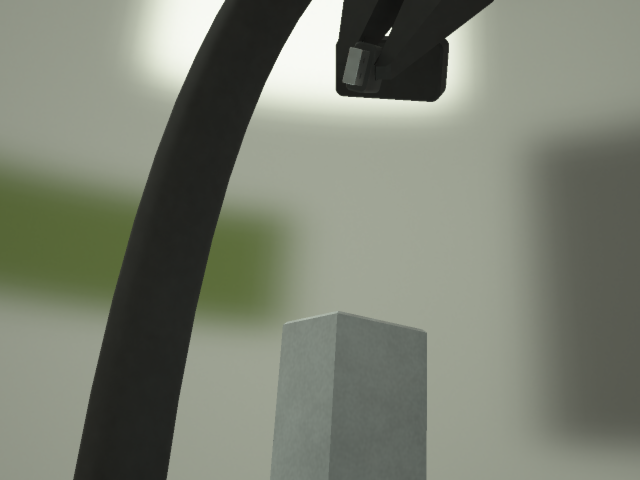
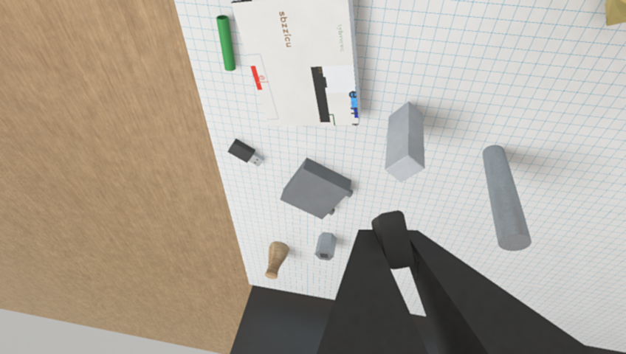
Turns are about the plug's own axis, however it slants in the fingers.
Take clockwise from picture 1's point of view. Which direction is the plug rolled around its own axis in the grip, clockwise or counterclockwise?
clockwise
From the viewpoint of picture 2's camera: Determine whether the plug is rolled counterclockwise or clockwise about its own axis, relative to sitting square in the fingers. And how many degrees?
11° counterclockwise
